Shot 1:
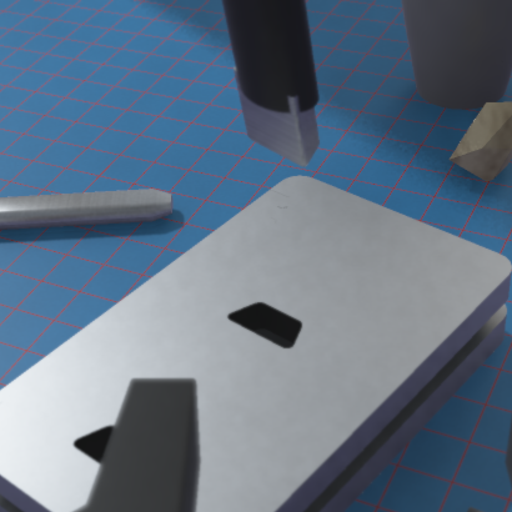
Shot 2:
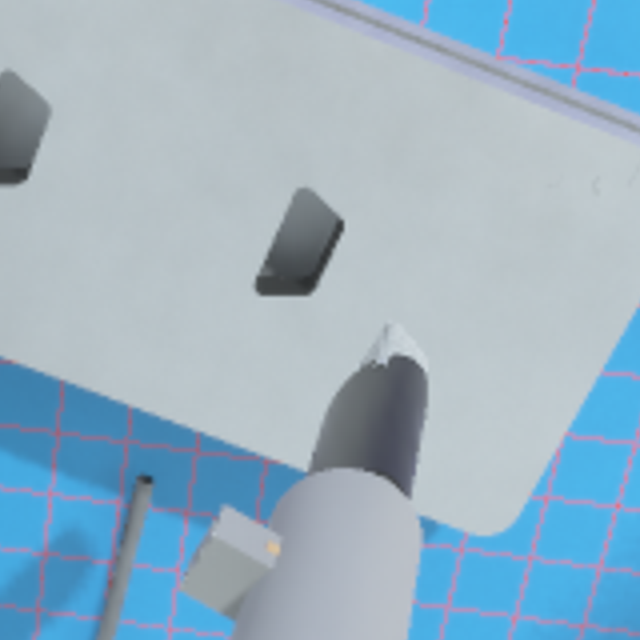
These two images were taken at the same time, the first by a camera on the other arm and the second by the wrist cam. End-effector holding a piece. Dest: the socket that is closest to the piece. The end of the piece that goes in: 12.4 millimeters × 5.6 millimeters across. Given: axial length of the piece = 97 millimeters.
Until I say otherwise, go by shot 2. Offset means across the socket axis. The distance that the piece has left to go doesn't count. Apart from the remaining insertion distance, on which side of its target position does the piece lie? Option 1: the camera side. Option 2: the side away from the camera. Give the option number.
2
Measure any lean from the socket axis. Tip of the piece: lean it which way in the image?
Left
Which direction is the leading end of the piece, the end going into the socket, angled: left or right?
right
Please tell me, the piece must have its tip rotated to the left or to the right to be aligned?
To the left.
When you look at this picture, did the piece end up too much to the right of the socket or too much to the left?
right
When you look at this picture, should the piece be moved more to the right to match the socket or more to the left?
left
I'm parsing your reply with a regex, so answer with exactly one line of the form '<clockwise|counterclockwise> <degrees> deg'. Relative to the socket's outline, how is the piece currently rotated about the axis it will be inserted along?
clockwise 6 deg
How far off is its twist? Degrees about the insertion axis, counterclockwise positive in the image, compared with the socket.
-6
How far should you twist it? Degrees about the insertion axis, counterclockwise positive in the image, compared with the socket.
+6
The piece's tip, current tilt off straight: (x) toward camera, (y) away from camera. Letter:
y
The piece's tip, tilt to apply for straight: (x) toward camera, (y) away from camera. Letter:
x
